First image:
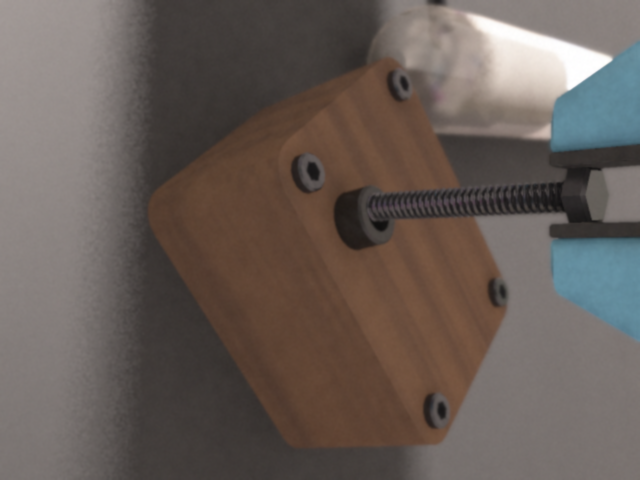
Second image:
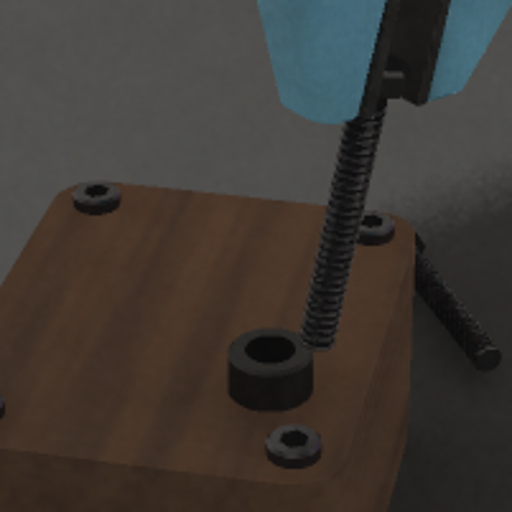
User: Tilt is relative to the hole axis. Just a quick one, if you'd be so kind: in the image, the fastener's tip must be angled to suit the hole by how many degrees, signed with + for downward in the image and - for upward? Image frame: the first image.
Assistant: +9°
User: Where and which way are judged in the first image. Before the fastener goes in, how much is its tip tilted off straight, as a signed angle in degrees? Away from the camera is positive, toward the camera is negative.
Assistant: +6°
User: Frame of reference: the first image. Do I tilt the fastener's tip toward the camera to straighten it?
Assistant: Yes.
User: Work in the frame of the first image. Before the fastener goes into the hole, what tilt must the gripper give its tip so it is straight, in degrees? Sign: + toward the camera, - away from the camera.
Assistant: +6°
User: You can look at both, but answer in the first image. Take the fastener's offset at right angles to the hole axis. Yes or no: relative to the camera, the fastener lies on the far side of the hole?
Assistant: No
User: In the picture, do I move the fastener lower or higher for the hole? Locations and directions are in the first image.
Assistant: Move it lower in the picture.
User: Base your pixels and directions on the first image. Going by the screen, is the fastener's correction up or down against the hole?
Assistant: The correction is down on the screen.
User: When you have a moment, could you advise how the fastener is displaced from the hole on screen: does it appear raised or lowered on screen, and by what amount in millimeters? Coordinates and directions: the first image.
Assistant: Raised, 1.2 mm
